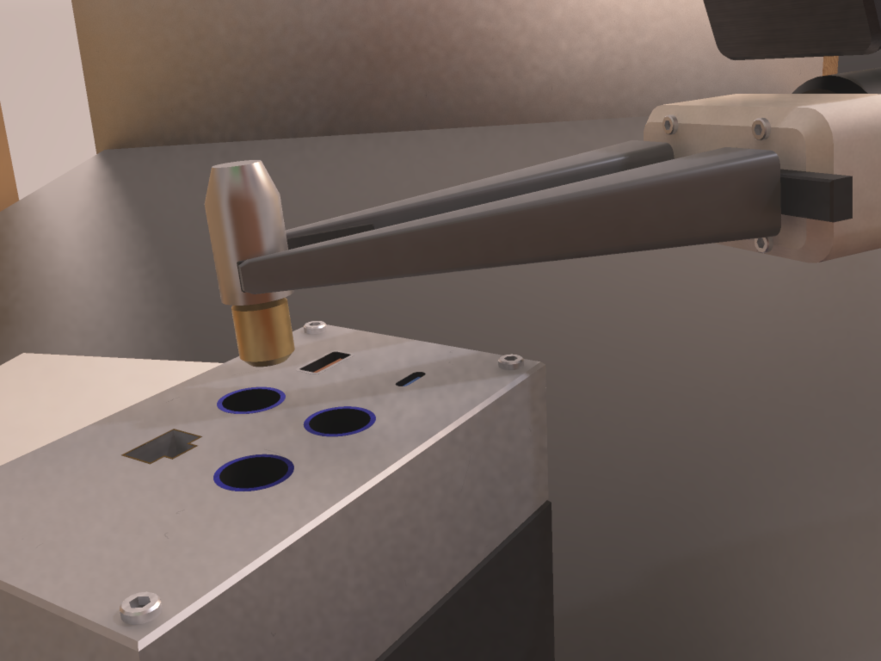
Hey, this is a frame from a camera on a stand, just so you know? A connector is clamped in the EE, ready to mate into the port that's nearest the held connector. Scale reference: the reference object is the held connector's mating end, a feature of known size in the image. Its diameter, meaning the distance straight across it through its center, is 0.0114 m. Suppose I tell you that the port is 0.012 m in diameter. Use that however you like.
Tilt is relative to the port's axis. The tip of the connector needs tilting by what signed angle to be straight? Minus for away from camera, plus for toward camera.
-4°

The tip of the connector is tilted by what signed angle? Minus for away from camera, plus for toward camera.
+4°

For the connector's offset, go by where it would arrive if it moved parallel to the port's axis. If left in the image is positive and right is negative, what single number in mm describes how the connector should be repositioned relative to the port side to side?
+4.4 mm

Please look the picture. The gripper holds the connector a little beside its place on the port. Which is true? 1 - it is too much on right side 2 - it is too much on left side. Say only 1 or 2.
1

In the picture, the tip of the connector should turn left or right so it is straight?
left

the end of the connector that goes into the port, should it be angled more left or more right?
left

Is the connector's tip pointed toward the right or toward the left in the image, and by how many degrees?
Toward the right, 2°

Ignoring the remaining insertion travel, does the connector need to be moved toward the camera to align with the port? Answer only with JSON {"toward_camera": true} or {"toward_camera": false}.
{"toward_camera": true}

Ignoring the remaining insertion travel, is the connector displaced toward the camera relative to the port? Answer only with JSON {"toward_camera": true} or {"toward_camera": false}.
{"toward_camera": false}

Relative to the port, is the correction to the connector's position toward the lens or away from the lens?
Toward the lens
